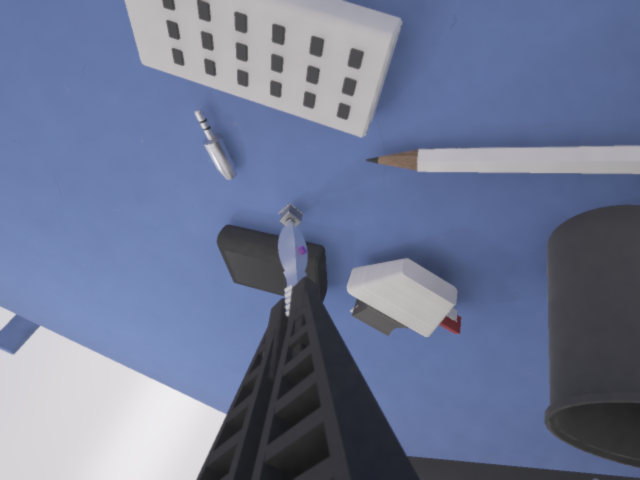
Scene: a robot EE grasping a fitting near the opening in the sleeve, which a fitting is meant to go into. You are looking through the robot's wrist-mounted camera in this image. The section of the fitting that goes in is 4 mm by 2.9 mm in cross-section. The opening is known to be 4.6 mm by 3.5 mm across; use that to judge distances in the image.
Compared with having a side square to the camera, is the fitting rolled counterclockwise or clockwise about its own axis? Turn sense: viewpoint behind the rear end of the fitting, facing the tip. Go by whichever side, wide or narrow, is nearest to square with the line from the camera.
counterclockwise
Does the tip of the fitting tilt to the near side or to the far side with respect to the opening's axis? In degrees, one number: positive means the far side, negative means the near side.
-8
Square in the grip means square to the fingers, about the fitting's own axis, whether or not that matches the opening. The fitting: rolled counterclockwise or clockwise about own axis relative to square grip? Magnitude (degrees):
Unclear from this view: somewhere between 29 deg clockwise and 4 deg counterclockwise. A closer look or another angle would help.
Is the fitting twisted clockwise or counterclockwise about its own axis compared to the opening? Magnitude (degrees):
Hard to tell from this view: probably between 32 deg clockwise and 2 deg counterclockwise. I'd look again from closer, or from another side.
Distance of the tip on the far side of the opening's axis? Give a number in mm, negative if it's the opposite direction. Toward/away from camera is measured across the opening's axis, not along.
0
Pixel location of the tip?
[290, 222]
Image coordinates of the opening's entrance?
[290, 221]
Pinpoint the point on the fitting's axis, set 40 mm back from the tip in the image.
[295, 279]
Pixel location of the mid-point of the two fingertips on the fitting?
[294, 297]
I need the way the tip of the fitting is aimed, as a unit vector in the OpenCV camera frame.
[-0.12, -0.63, 0.77]
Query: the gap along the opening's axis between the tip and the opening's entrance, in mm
1 mm
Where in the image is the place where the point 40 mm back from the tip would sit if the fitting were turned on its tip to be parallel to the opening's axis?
[282, 267]
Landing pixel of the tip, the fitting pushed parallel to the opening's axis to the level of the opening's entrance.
[290, 221]
